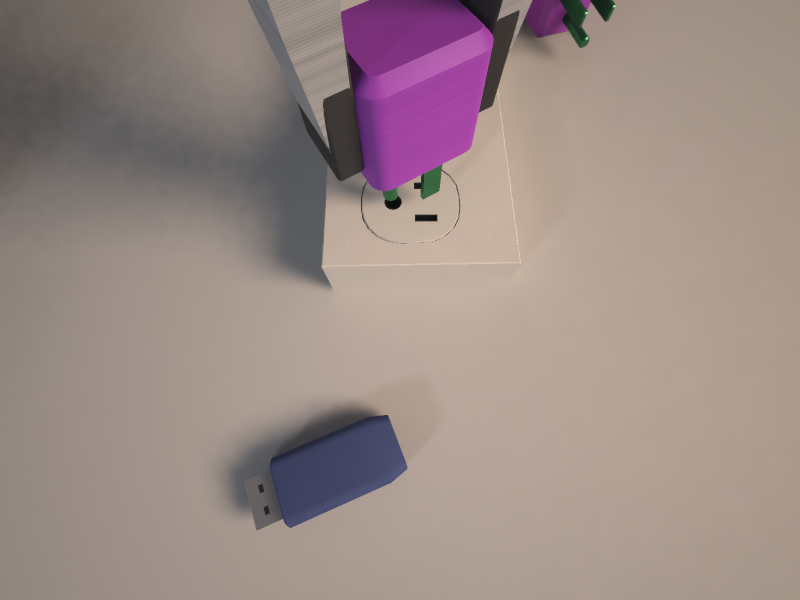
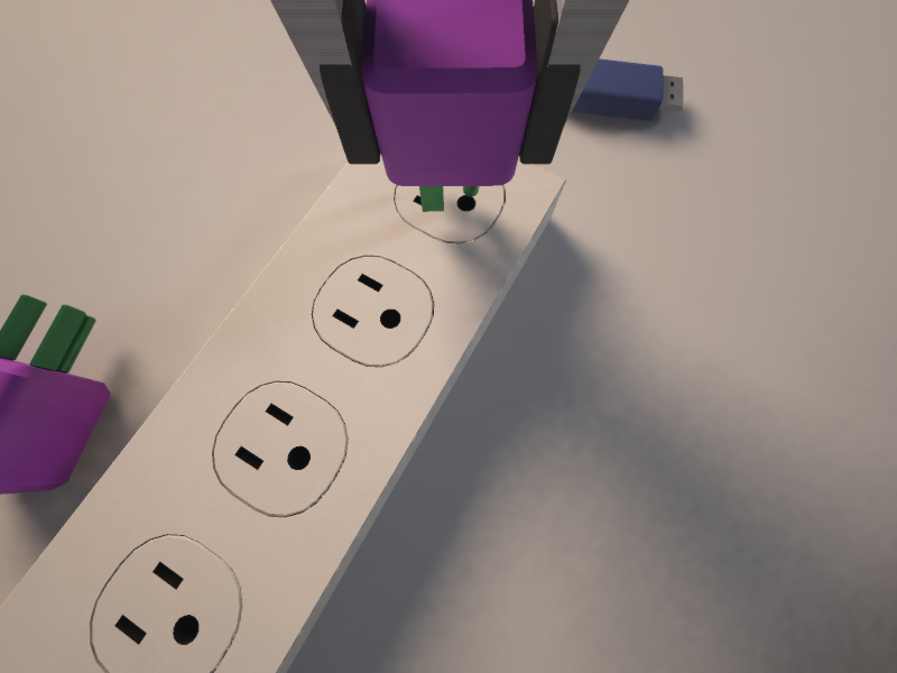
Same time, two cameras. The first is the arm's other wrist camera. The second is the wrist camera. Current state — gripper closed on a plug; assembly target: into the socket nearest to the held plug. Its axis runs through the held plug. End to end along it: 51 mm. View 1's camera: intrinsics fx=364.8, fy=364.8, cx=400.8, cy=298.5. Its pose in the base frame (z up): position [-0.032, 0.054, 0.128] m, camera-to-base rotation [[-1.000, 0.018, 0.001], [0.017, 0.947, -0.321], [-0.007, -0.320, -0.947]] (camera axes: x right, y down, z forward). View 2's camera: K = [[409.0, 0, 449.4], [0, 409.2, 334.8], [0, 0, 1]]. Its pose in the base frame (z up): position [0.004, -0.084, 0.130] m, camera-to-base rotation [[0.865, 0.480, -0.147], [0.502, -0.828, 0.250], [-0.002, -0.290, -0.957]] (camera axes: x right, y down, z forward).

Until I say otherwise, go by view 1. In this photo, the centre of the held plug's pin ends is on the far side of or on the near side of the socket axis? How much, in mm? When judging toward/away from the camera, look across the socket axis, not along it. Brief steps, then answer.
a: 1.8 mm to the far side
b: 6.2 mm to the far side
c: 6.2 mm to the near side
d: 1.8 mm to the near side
View 1: tip at (406, 187), socket at (410, 201)
View 2: tip at (450, 190), socket at (449, 195)
Let g be the gap along the axis, d the offset away from view 1's camera, and s the offset to the right in view 1
s ≈ -1.5 mm
In view 1 it looks 4.4 mm out along the axis: 0.55 g + 0.83 d + 0.01 s = 4.4
In view 2 it looks 1.2 mm out along the axis: 0.58 g - 0.68 d + 0.44 s = 1.2
Solving: g = 5.3 mm, d = 1.8 mm
Answer: a
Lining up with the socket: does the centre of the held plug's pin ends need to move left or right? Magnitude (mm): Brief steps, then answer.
Tip at (406, 187), socket at (410, 201)
Gap along the axis ≈ 5.3 mm
Pushed straight in, it lands at (406, 197)
Its miss has a component of 4.5 px left
Scale that way ≈ 2.94 px/mm
Offset = 4.5 / 2.94 = 1.5 mm
Answer: Right, 1.5 mm
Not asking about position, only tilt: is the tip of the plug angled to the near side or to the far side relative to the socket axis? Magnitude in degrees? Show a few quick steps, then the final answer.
If it were straight, the plug would be seen about 36° from end-on
It's seen about 38° from end-on
Its tail end leans 38 - 36 = 2° to the far side, so its tip points to the near side
Answer: Near side, 2°
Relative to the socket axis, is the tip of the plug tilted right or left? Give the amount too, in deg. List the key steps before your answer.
Tip at (406, 187)
50 mm back along its center line: (403, 26)
If it were straight, that would be at (407, 33)
The difference has a component of 4.7 px left
At about 5.05 px/mm, that's 4.7 / 5.05 = 0.9 mm
Its tail end leans asin(0.9 / 50) = 1° that way, so its tip points right
Answer: Right, 1°
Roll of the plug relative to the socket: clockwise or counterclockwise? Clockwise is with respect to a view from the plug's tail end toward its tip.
Counterclockwise
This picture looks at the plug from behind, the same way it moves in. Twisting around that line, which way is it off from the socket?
Counterclockwise.
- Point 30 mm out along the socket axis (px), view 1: (412, 136)
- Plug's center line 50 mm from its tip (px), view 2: (449, 25)
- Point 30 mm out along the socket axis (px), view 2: (449, 117)
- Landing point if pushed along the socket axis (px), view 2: (450, 201)
